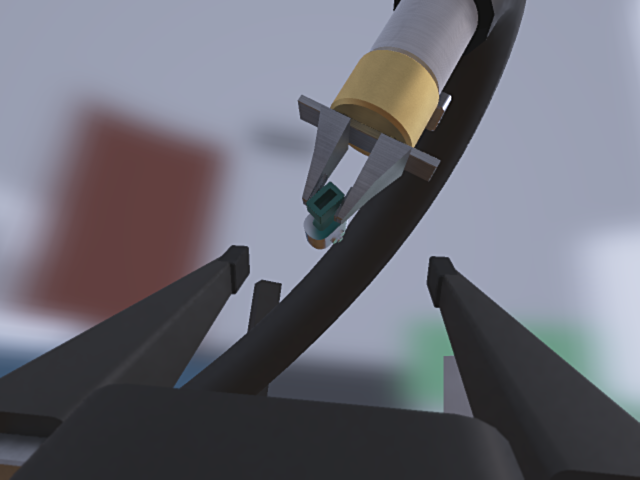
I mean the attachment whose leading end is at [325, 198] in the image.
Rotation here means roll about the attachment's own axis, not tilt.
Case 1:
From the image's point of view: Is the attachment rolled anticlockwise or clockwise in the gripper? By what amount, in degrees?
17 deg clockwise

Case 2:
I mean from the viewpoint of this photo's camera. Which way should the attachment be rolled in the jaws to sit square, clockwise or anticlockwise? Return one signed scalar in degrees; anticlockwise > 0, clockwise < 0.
17

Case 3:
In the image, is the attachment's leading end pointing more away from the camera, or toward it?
Toward
